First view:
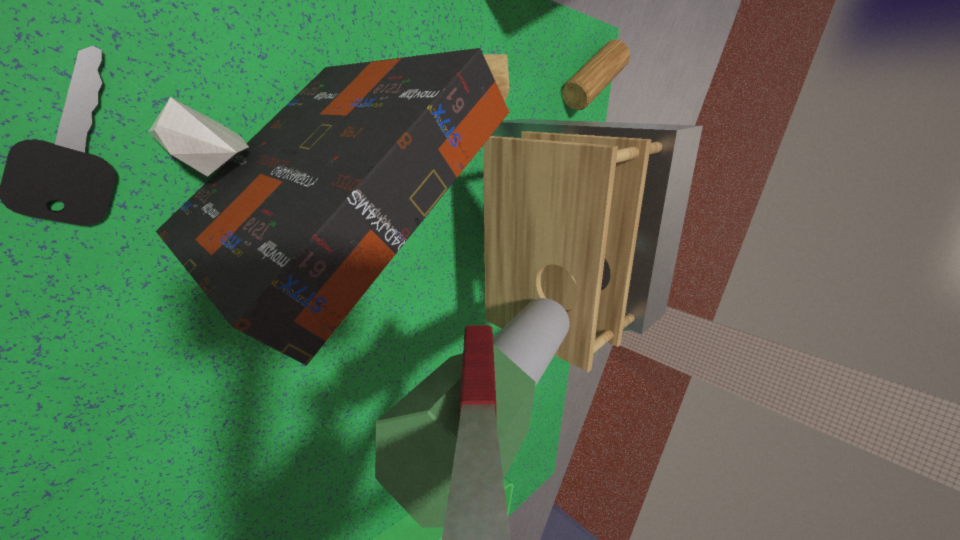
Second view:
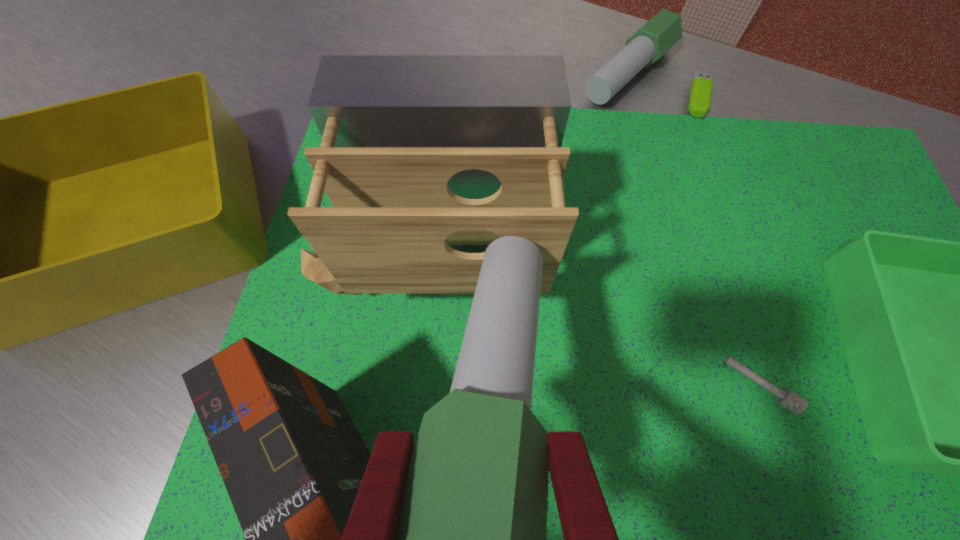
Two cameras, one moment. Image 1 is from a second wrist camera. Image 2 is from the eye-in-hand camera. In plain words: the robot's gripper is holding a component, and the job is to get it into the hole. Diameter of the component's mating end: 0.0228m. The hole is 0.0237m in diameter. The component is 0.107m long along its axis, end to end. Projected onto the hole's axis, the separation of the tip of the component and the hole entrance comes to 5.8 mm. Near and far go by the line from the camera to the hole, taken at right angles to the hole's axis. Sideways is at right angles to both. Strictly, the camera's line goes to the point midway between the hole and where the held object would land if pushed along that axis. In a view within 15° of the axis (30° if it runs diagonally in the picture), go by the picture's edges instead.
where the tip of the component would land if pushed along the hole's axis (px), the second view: x=512, y=246

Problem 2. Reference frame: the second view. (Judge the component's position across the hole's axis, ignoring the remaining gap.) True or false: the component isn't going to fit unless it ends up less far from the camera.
True

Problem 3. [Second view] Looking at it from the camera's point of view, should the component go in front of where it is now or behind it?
front
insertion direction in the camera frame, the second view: [0.00, -0.89, 0.46]
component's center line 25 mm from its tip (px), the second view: x=505, y=305

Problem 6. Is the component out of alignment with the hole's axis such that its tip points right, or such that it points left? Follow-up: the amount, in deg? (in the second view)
right, 9°

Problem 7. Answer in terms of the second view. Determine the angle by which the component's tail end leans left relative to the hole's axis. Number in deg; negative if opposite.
9
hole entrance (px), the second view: x=473, y=245
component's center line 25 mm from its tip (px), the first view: x=529, y=341
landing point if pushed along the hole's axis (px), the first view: x=552, y=316

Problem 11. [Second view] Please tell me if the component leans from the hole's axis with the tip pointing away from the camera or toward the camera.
away

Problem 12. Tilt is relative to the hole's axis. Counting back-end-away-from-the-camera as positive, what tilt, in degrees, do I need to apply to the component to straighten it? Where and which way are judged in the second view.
21 degrees
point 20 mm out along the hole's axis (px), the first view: x=529, y=303
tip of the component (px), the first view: x=545, y=321
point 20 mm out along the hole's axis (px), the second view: x=473, y=291
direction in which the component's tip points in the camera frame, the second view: [0.17, -0.66, 0.74]
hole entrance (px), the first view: x=556, y=288
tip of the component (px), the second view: x=513, y=259
